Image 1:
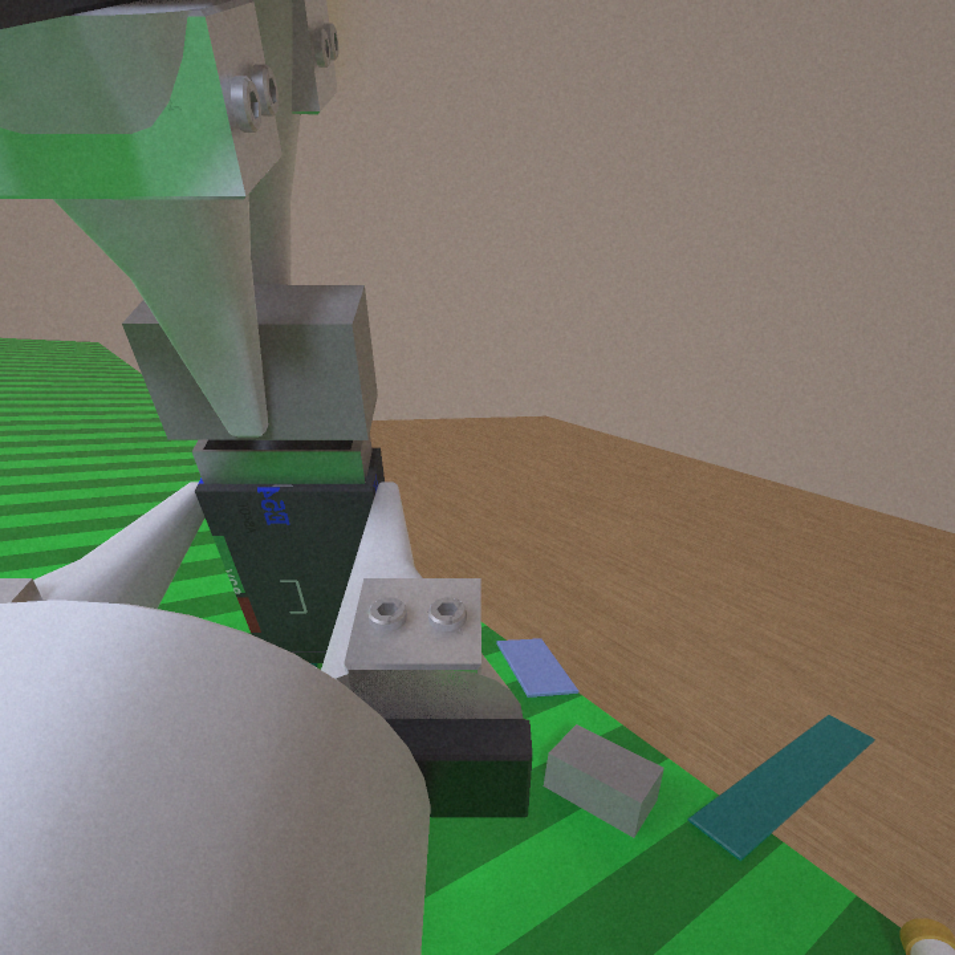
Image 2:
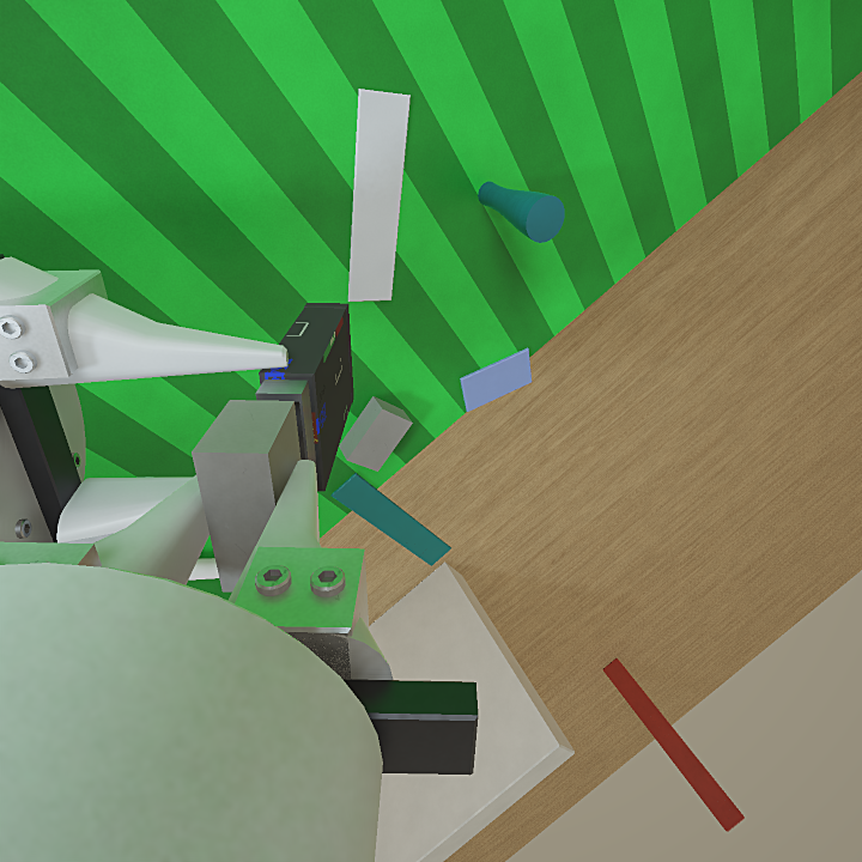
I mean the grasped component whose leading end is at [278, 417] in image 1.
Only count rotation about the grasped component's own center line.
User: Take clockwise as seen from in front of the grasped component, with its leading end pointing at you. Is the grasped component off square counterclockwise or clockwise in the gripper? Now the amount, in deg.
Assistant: 0.0°
